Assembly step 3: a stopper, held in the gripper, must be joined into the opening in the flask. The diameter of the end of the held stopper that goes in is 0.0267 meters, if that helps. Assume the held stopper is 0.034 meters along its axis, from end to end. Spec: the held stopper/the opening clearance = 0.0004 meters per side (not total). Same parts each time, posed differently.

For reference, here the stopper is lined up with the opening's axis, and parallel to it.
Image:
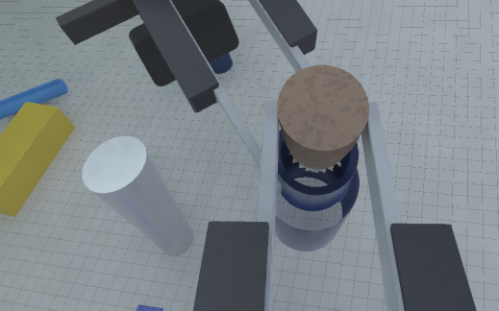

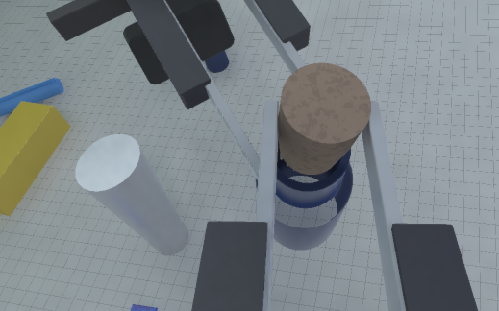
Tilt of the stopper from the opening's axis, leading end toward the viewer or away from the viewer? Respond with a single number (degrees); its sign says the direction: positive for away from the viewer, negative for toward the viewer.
-7.6
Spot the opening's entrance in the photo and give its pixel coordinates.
[307, 148]

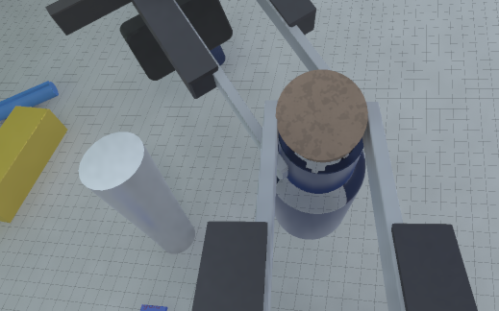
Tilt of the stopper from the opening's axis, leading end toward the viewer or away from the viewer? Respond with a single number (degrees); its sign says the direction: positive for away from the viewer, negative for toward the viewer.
11.0
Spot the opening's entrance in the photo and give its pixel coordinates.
[322, 130]
